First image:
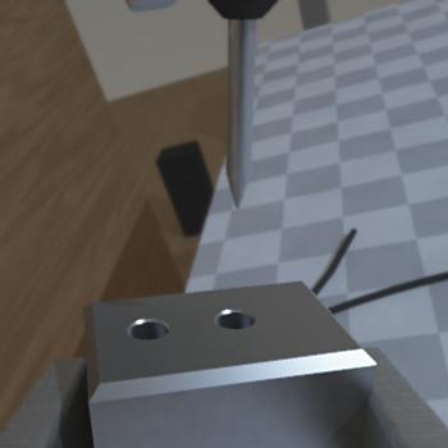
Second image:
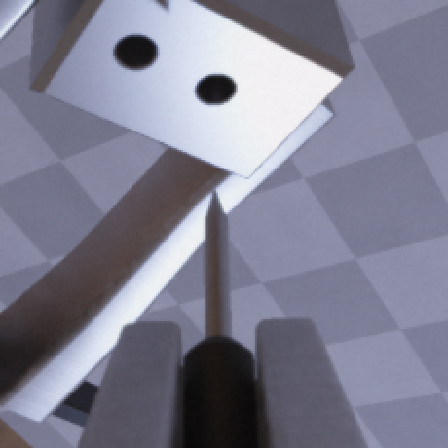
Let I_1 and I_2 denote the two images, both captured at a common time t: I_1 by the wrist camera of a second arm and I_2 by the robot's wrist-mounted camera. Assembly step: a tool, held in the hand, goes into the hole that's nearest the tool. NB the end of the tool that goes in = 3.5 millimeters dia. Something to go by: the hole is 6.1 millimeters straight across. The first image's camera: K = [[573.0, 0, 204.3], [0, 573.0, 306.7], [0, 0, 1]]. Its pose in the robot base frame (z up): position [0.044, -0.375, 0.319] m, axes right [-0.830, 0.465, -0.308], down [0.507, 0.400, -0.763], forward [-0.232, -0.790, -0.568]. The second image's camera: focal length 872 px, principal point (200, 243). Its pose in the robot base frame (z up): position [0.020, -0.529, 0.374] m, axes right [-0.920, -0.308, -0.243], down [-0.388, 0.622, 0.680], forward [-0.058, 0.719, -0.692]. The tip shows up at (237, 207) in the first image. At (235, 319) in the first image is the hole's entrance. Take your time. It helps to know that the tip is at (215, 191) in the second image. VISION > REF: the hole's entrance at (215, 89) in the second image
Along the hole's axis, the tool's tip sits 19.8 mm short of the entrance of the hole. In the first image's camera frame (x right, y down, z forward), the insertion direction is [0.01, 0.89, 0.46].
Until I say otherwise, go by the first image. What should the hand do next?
Tilt the tool's rear end 6° to the far side, pivoting on its tip. Move the tool 3 mm to the far side. Then push it straight in.
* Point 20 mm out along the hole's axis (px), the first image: (236, 201)
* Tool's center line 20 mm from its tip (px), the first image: (241, 60)
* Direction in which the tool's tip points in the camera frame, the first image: [0.01, 0.84, 0.55]
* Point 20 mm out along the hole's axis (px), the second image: (228, 182)
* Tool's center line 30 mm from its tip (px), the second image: (219, 381)
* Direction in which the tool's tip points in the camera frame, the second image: [-0.01, -0.82, 0.57]
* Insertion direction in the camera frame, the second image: [-0.08, -0.77, 0.63]
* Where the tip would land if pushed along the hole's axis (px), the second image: (203, 99)
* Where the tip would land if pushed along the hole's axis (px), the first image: (235, 326)
